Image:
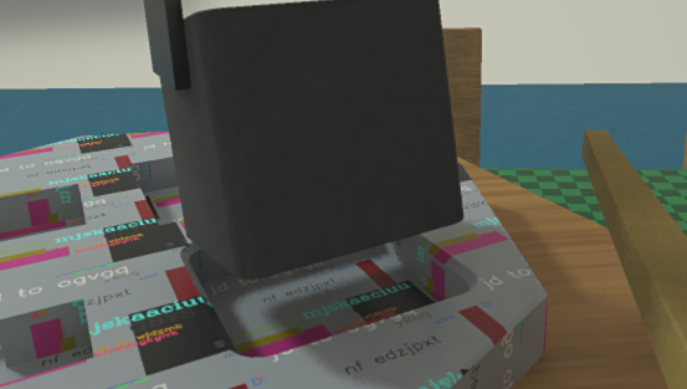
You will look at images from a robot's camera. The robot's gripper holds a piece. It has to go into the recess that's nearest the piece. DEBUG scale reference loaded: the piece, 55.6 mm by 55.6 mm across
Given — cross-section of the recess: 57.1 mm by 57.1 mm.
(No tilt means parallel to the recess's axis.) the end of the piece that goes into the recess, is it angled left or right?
right
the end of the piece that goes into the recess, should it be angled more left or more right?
left
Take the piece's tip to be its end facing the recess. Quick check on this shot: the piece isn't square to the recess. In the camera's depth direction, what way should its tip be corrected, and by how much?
Away from the camera, 10.9°
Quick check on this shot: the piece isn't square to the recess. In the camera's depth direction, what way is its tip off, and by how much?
Toward the camera, 10.9°
